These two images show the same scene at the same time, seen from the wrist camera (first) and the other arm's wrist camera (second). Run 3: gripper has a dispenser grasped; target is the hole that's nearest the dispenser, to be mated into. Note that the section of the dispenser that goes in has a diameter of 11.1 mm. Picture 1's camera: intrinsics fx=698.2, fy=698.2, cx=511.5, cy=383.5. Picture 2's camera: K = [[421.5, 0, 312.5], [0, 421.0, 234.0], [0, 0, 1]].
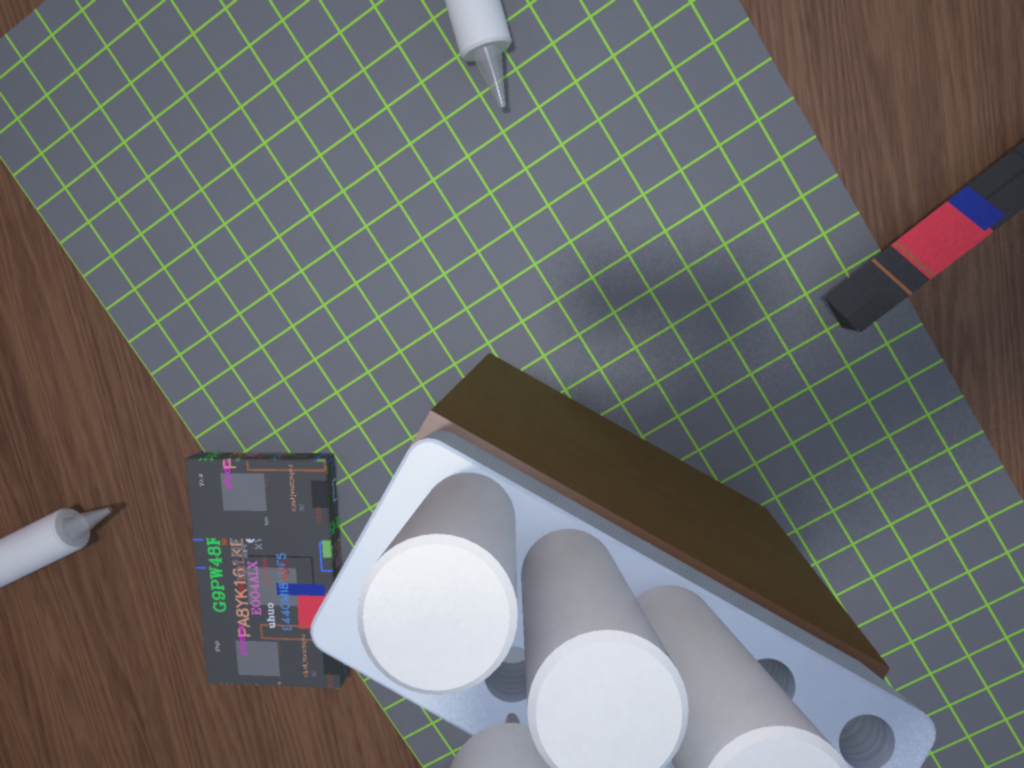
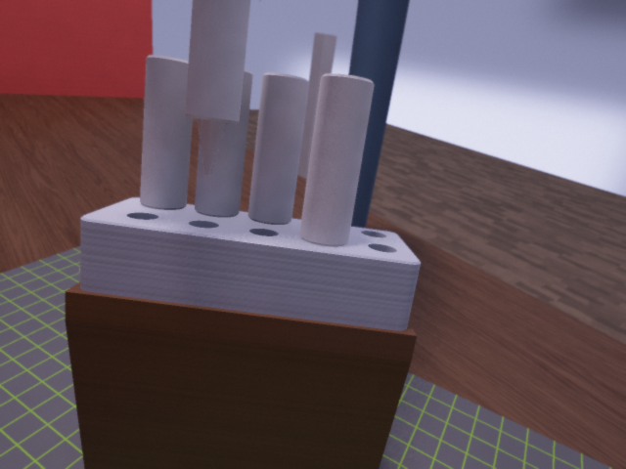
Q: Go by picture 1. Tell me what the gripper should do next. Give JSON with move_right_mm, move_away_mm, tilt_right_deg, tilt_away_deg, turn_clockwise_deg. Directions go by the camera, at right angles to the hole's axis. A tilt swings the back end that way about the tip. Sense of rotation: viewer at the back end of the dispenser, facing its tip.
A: {"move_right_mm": 0.0, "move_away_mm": -0.1, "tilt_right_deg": 0, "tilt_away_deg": 0, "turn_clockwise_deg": 0}
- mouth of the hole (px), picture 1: (512, 674)
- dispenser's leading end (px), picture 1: (512, 719)
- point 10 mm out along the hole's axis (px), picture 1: (512, 695)
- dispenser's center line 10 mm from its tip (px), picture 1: (512, 747)
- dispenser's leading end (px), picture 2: (207, 175)
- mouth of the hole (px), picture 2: (203, 224)
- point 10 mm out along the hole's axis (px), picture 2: (205, 199)
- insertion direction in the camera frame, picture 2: [-0.14, 0.96, 0.23]
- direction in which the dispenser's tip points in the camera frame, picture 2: [-0.14, 0.96, 0.23]
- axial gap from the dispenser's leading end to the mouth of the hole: 19.4 mm
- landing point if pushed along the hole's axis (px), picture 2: (203, 224)
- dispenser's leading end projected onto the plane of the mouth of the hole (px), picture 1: (512, 674)
